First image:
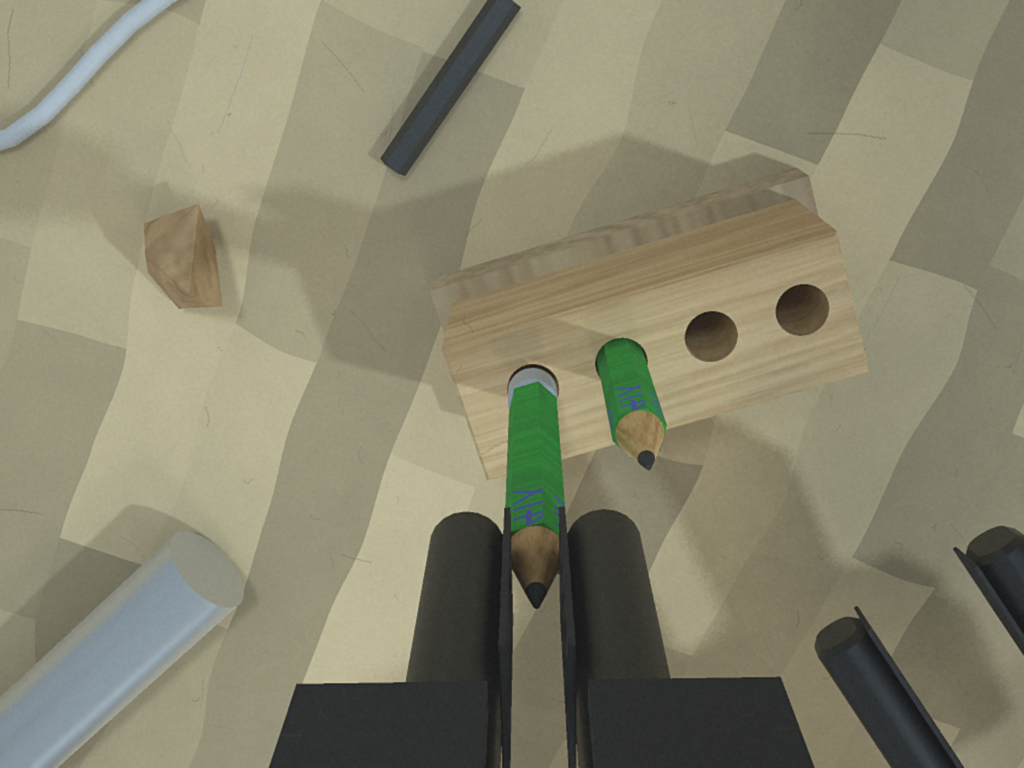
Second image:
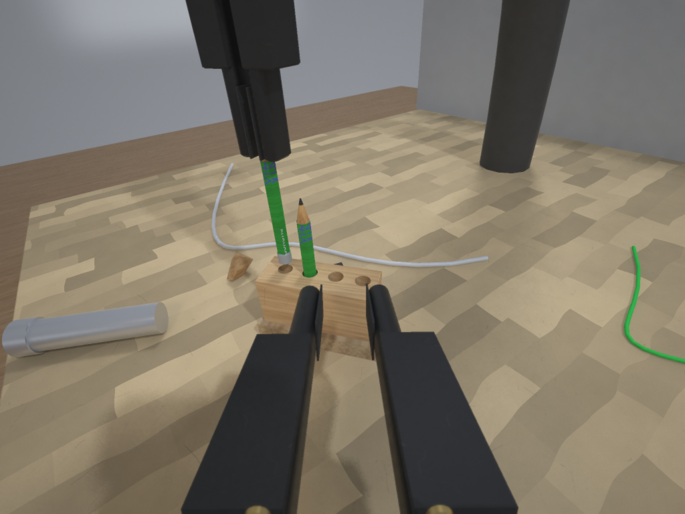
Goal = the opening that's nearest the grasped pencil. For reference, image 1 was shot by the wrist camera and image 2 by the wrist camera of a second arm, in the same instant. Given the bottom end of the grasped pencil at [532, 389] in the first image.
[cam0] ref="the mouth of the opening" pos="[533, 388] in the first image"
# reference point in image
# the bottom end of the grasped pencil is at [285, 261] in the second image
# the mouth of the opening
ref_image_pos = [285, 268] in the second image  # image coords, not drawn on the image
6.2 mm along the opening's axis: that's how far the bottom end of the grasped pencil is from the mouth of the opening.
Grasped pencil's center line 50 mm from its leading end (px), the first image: [534, 475]
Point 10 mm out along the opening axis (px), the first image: [533, 403]
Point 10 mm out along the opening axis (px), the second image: [283, 258]
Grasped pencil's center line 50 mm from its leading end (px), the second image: [275, 203]
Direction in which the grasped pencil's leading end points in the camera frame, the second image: [0.06, 0.82, 0.56]
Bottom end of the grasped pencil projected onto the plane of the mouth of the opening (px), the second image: [286, 267]
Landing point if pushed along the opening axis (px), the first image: [532, 381]

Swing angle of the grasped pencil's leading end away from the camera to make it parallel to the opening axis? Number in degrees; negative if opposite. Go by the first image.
0

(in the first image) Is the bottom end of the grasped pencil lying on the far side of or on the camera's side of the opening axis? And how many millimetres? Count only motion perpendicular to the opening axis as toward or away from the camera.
Camera's side, 1.8 mm

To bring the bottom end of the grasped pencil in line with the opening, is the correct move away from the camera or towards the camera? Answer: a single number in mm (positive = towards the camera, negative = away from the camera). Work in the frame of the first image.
-1.8
